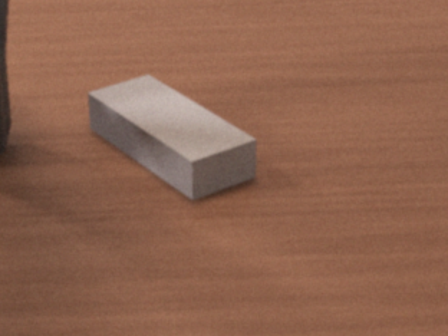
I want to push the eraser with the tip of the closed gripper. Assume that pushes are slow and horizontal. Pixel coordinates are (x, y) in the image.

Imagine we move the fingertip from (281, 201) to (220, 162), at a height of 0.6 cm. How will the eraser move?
It slides along with almost no turn.
